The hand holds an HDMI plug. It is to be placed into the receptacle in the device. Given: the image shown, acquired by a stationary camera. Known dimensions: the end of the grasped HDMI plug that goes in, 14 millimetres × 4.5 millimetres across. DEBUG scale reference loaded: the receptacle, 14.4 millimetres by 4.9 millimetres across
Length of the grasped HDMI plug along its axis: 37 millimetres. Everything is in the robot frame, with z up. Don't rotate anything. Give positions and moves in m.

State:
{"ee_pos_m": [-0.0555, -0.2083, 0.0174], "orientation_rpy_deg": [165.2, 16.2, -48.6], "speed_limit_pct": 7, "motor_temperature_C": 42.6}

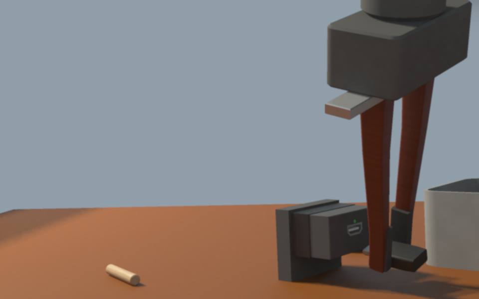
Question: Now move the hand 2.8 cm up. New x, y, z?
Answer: [-0.0555, -0.2083, 0.0454]
